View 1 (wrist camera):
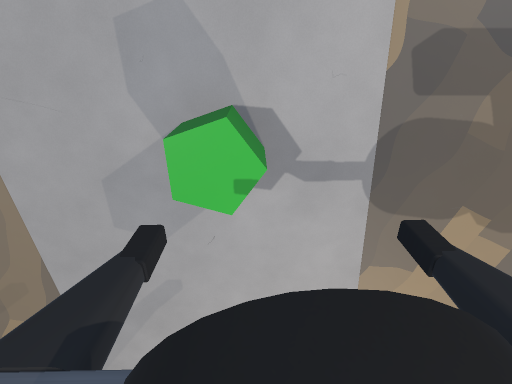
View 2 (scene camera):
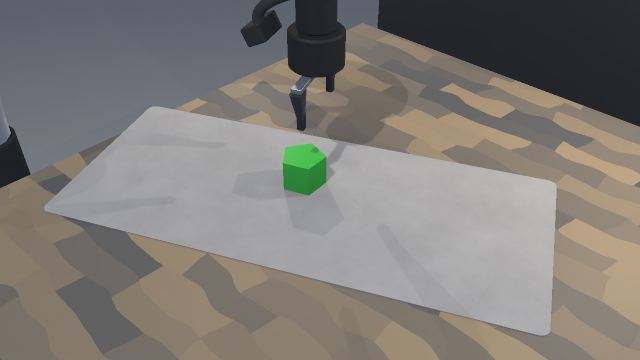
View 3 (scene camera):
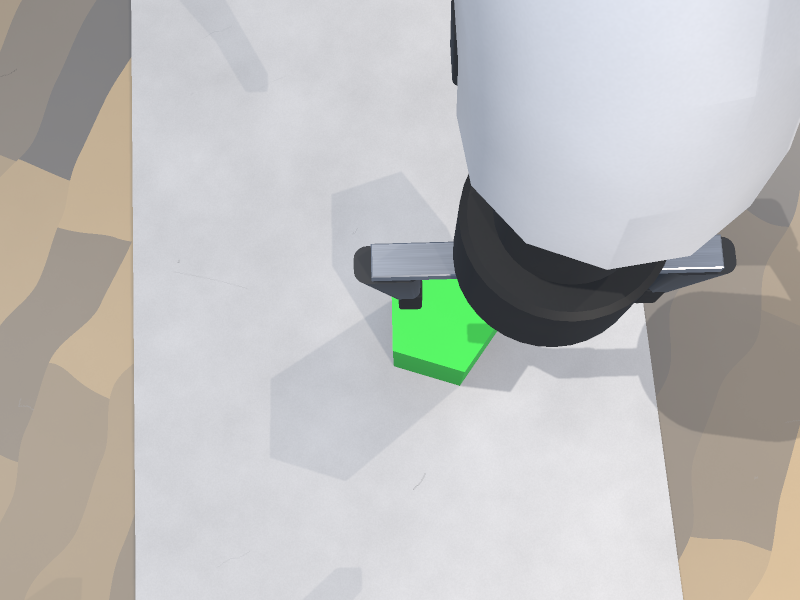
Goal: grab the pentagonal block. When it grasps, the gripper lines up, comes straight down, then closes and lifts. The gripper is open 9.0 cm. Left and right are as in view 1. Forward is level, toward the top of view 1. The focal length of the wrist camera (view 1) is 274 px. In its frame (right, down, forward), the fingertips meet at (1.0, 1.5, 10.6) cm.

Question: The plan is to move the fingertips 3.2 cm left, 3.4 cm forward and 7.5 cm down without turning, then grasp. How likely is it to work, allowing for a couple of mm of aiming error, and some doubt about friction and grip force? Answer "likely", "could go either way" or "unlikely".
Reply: unlikely

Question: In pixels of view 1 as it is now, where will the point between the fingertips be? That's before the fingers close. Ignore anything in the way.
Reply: (216, 109)

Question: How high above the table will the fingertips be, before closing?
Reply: 2.0 cm
